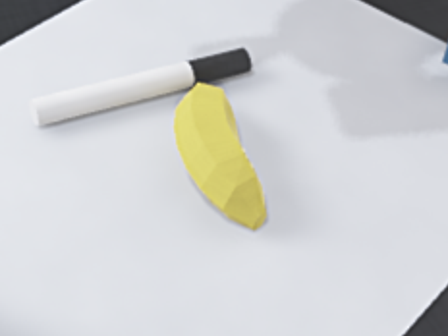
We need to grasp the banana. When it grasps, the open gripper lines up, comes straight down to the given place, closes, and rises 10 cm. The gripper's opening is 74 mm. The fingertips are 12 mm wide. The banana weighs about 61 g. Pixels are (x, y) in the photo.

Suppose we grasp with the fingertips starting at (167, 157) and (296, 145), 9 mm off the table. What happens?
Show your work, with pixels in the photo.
Way in: clear.
The fingers overlap it by 22 mm from their tips.
Width at the pads: 36 mm
Once gripped, the pads press on it head-on.
Weight: about 61 g
Center of mass: (214, 145), 3 mm horizontally from the middle of where it's gripped
The pads can hold that.
Answer: It's held firmly, and lifts cleanly.
